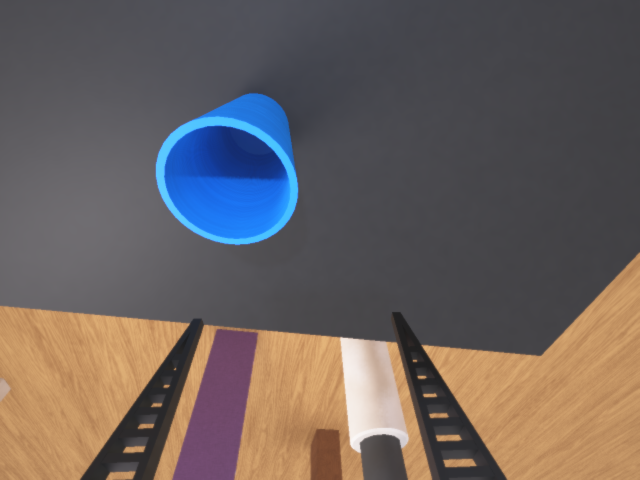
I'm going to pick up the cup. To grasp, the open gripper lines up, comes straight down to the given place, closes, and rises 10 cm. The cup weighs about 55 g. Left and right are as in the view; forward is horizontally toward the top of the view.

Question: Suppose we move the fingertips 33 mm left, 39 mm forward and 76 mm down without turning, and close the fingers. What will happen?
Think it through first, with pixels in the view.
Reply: Open fingertips: (168, 174) and (316, 170)
Their height above the table: 60 mm
Way in: clear.
The fingers overlap it by 39 mm from their tips.
Width at the pads: 61 mm
Once gripped, the pads press on it about 10° from head-on.
Weight: about 55 g
Center of mass: (246, 150), 9 mm horizontally from the middle of where it's gripped
The pads can hold that.
Answer: It's held firmly, and lifts cleanly.

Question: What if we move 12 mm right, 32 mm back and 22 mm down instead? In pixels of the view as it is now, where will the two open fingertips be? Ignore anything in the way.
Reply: (247, 329) and (397, 324)

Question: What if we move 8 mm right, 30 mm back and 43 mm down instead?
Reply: (245, 298) and (383, 294)

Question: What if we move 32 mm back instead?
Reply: (216, 362) and (383, 357)

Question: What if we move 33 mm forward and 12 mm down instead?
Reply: (193, 248) and (395, 242)
